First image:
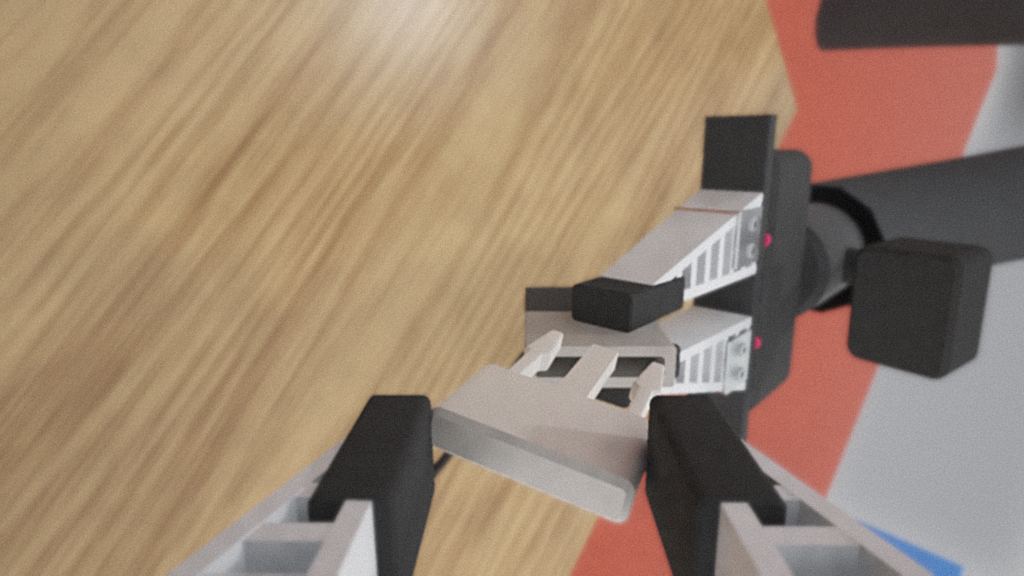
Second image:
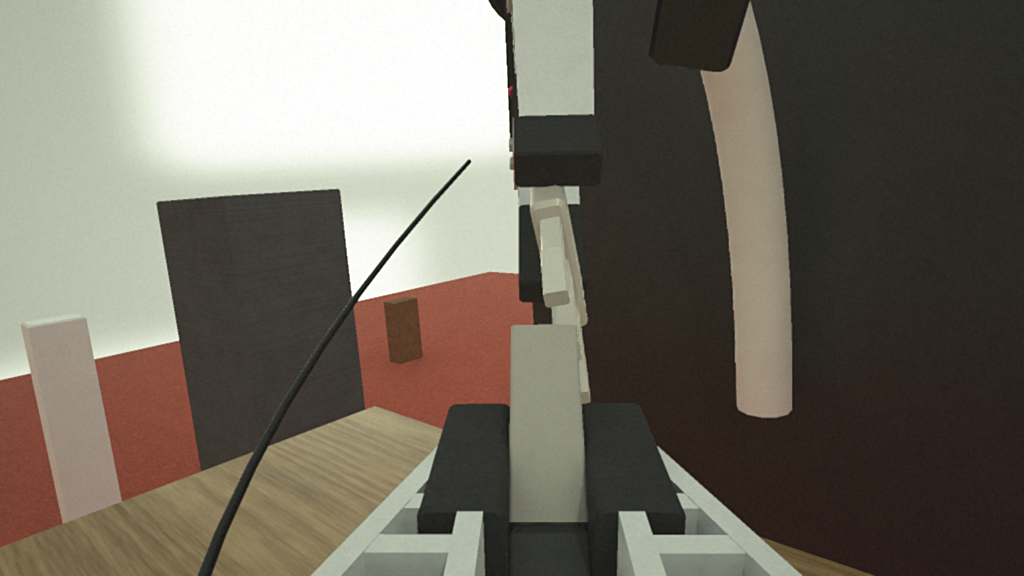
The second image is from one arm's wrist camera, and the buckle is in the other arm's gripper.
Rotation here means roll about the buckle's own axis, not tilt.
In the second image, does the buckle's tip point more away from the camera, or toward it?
Toward
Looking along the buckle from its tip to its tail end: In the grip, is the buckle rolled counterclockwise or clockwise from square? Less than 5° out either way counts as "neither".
Counterclockwise
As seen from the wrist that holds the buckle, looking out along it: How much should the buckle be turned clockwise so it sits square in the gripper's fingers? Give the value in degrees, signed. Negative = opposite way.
-11
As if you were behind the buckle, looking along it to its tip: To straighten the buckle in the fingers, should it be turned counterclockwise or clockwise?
Counterclockwise
